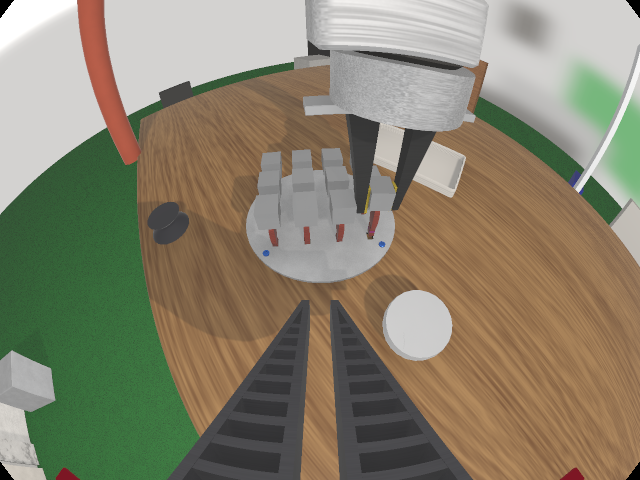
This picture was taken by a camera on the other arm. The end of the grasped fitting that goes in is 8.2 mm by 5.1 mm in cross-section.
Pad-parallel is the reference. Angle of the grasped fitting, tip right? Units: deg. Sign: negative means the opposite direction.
0

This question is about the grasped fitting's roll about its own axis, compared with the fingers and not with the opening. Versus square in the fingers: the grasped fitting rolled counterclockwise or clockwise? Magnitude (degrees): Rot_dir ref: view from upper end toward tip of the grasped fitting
Unclear from this view: probably between 17° clockwise and 21° counterclockwise. I'd look again from closer, or from another side.

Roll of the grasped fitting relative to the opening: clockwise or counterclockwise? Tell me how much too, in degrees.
Can't tell exactly from this view: probably between 30° clockwise and 8° counterclockwise. I'd look again from closer, or from another side.
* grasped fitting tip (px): (370, 233)
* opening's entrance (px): (369, 235)
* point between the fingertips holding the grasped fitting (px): (376, 209)
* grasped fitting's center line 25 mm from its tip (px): (374, 215)
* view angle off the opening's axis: 40°
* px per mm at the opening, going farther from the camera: 0.8
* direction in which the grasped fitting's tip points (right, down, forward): [0.01, 0.61, 0.79]
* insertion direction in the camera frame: [0.00, 0.61, 0.79]
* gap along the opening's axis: 4.1 mm
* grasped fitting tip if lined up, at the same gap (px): (370, 233)
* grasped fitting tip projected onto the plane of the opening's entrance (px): (369, 235)
